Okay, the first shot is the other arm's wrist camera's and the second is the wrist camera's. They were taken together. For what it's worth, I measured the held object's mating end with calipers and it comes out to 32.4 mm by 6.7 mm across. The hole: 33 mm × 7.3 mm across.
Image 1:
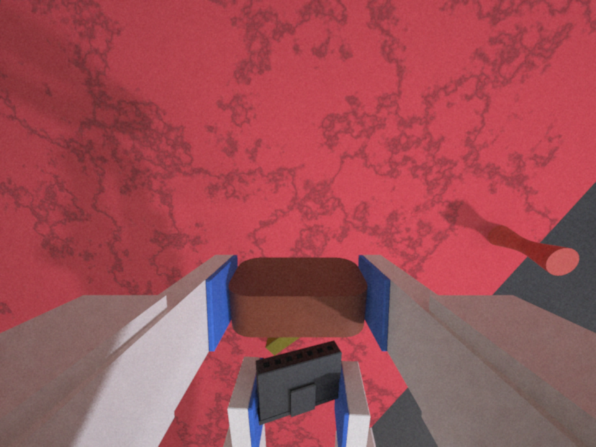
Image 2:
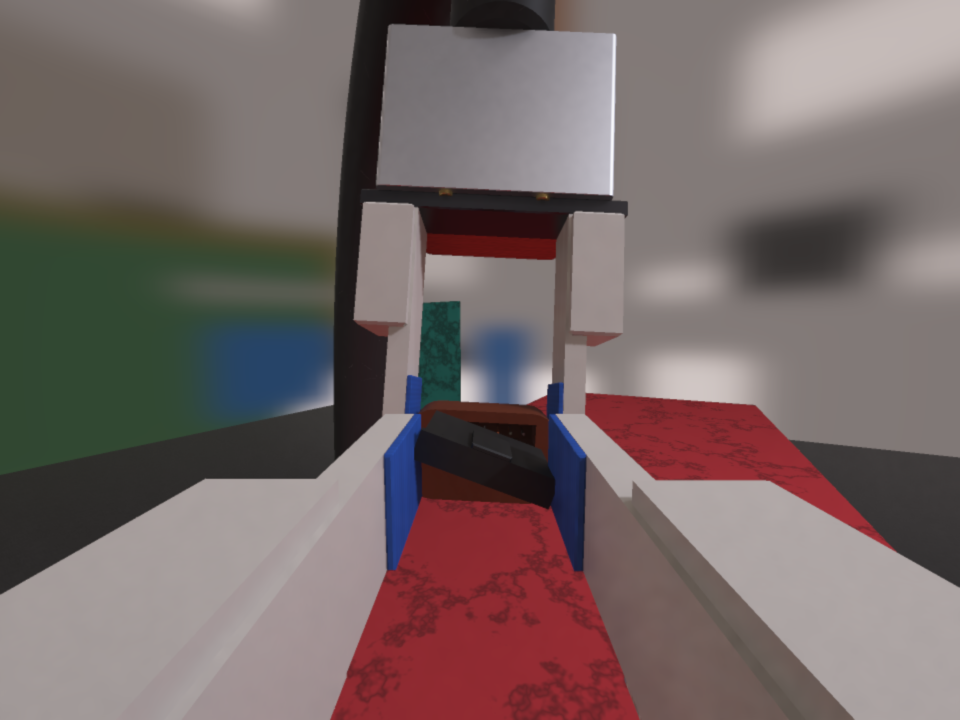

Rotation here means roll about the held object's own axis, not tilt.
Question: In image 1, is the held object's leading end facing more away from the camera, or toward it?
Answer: Toward
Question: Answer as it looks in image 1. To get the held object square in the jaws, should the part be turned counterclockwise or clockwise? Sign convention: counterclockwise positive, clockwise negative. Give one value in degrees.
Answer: -21
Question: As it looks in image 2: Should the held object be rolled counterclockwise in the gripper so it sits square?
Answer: Yes
